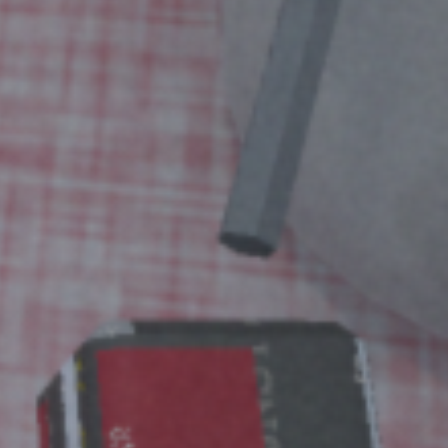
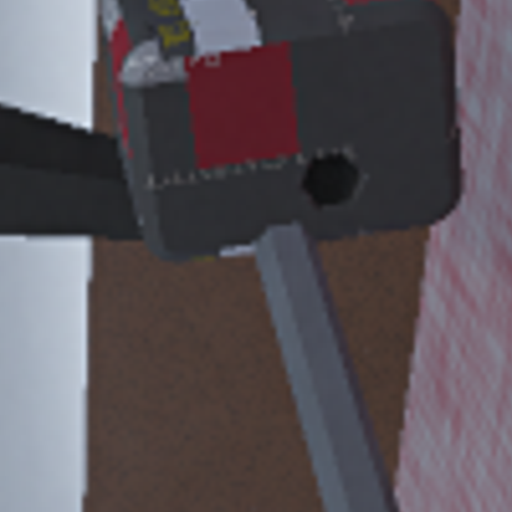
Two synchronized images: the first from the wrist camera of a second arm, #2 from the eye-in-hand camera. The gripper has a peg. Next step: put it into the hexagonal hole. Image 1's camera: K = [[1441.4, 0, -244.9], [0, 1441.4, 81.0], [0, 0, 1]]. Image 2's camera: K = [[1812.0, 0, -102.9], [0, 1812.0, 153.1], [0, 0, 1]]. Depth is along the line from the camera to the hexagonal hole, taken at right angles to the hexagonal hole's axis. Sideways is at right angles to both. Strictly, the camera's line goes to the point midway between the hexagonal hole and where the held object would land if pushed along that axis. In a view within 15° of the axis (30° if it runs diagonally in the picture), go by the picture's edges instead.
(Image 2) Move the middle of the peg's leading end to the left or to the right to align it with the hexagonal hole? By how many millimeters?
right, 8.1 mm

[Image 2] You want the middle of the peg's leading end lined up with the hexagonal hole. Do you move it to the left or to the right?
right

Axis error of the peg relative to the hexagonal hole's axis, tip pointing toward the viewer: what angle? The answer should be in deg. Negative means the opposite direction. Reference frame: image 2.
19

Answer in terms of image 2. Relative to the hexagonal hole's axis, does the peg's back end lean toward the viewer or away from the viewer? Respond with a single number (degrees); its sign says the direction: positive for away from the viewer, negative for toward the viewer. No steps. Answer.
19
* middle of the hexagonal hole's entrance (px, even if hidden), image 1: (227, 364)
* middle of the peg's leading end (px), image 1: (246, 245)
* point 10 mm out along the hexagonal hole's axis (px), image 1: (217, 281)
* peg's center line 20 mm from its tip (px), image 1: (286, 95)
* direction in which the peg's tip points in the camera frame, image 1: [-0.36, 0.86, -0.36]
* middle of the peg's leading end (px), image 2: (284, 244)
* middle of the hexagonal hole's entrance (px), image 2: (332, 181)
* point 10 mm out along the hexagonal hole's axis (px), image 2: (350, 215)
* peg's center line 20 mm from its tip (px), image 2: (323, 376)
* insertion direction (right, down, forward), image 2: [0.01, -0.37, 0.93]
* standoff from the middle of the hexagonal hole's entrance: 12.0 mm
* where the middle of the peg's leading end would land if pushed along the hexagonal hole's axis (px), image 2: (265, 202)
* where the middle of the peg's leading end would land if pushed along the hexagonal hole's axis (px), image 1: (259, 348)

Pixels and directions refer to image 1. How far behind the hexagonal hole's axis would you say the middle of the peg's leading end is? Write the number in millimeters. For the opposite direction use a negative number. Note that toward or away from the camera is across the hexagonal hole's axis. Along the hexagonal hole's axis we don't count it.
-7.3

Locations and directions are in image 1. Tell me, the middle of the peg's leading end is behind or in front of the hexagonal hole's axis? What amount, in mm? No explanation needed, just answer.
in front, 7.3 mm
